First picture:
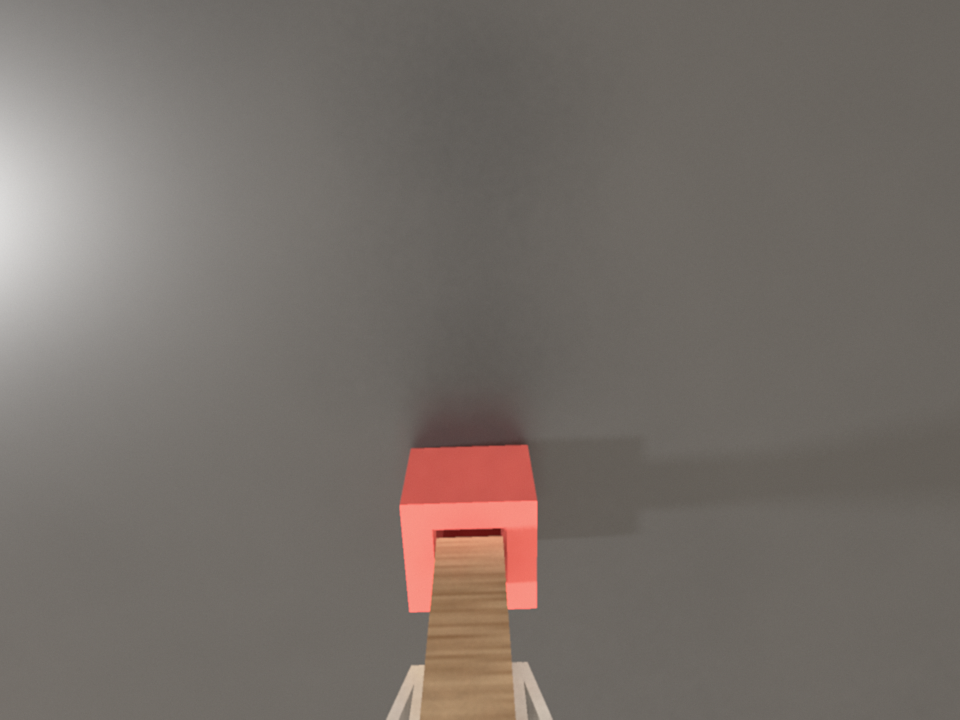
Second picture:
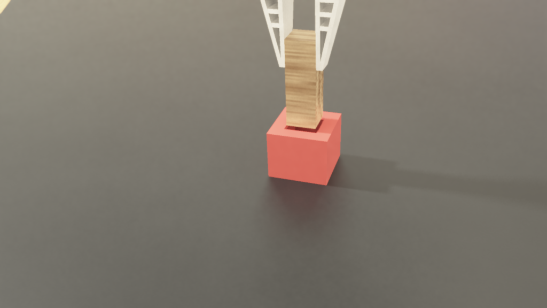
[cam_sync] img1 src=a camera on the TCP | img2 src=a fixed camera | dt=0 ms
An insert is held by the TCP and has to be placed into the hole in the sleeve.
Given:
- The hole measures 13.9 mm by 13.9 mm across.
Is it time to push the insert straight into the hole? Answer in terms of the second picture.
Yes. It's lined up and straight, so slide it straight in.
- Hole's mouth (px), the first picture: (470, 558)
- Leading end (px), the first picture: (470, 564)
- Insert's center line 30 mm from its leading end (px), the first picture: (469, 694)
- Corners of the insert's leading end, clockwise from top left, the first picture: (436, 538), (502, 536), (503, 588), (440, 590)
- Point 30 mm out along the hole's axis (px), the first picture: (470, 685)
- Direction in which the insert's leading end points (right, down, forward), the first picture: [-0.01, -0.36, 0.93]
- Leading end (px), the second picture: (304, 120)
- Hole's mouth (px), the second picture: (305, 123)
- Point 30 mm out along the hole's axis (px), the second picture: (304, 60)
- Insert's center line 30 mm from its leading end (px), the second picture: (304, 57)
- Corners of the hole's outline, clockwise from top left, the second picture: (294, 114), (323, 118), (315, 132), (285, 128)
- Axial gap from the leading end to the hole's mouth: 1.5 mm
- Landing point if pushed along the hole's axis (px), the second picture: (304, 123)
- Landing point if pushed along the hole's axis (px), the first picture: (470, 558)
